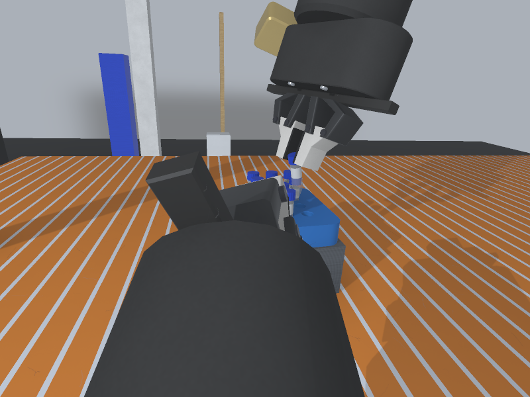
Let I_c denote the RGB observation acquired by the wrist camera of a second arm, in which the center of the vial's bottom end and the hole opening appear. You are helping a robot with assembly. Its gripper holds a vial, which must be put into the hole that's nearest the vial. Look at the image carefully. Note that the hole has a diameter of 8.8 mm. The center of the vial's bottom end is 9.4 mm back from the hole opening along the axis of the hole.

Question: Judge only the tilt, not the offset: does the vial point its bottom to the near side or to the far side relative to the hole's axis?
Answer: Far side

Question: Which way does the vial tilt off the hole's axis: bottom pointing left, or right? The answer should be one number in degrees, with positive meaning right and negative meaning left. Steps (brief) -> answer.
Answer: Bottom at [298, 195]
30 mm back along its center line: [295, 160]
If it were straight, that would be at [301, 158]
The difference has a component of 5.9 px left
At about 1.35 px/mm, that's 5.9 / 1.35 = 4.4 mm
Its back end leans asin(4.4 / 30) = 8° that way, so its bottom points right
So: 8

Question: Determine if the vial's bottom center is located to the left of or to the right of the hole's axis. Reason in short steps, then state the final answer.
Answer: Bottom at [298, 195], hole at [300, 205]
Gap along the axis ≈ 9.4 mm
Pushed straight in, it lands at [297, 206]
Its miss has a component of 2.7 px left
Scale that way ≈ 1.26 px/mm
Offset = 2.7 / 1.26 = 2.1 mm
So: Left
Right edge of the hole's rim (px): [305, 206]
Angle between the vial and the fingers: 31°
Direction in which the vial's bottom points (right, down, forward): [0.13, 0.87, 0.48]
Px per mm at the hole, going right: 1.3
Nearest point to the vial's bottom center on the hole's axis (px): [301, 194]
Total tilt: 12°
